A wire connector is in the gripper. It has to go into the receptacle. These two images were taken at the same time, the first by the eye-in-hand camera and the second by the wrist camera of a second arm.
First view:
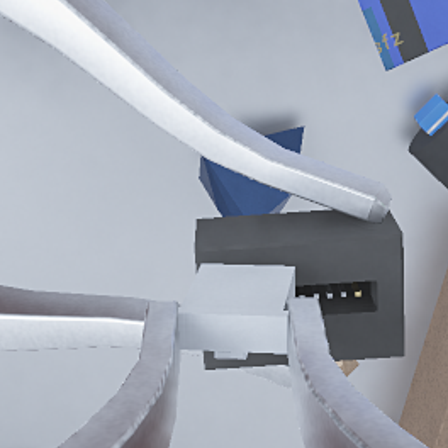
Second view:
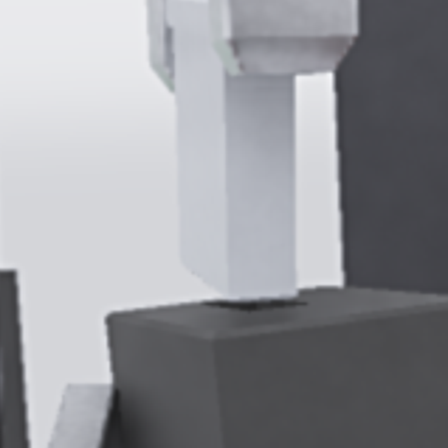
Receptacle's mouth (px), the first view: [331, 299]
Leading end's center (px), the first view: [248, 279]
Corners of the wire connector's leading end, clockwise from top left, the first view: [202, 262], [295, 265], [295, 295], [203, 292]
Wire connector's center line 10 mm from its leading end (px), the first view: [238, 307]
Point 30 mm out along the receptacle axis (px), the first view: [356, 385]
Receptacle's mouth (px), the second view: [252, 303]
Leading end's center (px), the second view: [235, 282]
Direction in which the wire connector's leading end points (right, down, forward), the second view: [0.01, 0.96, 0.28]
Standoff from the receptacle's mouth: 2.5 mm
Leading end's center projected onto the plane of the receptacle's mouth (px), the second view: [239, 319]
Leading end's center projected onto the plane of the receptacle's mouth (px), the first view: [248, 273]

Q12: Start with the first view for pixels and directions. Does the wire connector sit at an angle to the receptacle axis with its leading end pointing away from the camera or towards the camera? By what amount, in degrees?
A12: Towards, 1 deg

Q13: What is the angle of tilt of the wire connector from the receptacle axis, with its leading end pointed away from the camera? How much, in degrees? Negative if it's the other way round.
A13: -1

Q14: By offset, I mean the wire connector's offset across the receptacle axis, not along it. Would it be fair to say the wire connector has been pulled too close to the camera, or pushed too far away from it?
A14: pulled

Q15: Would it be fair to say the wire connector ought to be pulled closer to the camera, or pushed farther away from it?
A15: pushed

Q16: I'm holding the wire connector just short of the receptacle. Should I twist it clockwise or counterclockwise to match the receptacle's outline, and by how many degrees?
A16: Counterclockwise, 3 degrees.

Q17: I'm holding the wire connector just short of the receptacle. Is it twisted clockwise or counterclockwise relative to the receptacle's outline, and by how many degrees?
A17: Clockwise, 3 degrees.

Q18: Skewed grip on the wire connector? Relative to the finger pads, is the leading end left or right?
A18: Right
